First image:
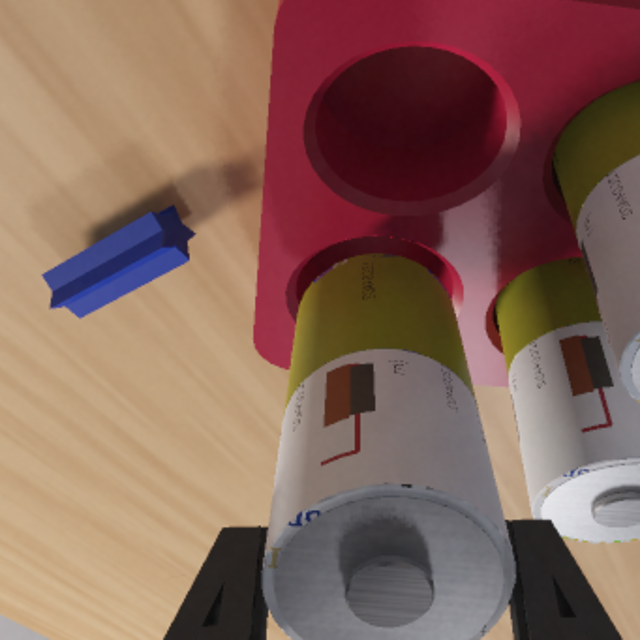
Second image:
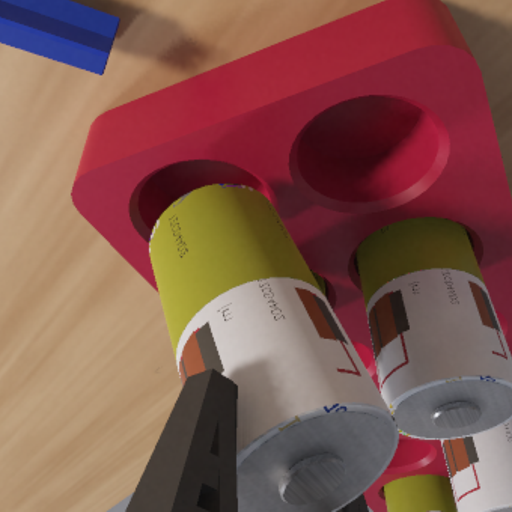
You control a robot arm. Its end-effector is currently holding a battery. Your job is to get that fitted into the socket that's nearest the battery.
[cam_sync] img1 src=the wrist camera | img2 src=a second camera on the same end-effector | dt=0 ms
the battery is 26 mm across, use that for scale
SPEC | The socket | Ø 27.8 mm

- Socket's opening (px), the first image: (374, 299)
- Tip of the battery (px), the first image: (376, 323)
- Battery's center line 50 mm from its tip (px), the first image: (389, 586)
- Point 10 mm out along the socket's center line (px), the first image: (375, 346)
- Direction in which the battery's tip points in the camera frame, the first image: [-0.03, -0.37, 0.93]
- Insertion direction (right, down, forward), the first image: [-0.02, -0.66, 0.75]
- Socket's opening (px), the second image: (204, 214)
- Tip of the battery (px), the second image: (215, 237)
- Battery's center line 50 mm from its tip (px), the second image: (310, 474)
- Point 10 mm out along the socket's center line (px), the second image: (202, 252)
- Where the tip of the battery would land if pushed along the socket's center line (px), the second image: (216, 209)
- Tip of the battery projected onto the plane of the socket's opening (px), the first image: (375, 288)
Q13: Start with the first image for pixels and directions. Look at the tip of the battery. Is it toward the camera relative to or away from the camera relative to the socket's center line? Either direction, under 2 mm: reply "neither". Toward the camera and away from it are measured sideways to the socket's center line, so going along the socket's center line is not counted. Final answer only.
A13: Toward
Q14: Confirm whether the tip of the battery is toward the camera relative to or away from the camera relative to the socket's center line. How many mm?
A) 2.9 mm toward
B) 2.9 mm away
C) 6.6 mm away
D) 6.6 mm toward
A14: A
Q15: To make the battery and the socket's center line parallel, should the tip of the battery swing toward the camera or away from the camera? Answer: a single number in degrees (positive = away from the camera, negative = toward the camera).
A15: -19.4
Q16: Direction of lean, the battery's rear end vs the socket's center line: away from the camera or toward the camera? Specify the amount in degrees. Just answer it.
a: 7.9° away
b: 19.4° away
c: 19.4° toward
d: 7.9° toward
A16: c
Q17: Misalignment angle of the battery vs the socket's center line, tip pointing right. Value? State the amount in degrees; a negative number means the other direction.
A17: -0.9
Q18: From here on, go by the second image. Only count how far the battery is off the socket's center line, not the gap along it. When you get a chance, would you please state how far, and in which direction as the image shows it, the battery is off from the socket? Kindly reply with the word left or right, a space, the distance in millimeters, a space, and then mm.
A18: right 2.4 mm
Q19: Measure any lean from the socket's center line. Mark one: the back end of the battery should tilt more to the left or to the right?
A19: left
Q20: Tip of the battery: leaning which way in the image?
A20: Left
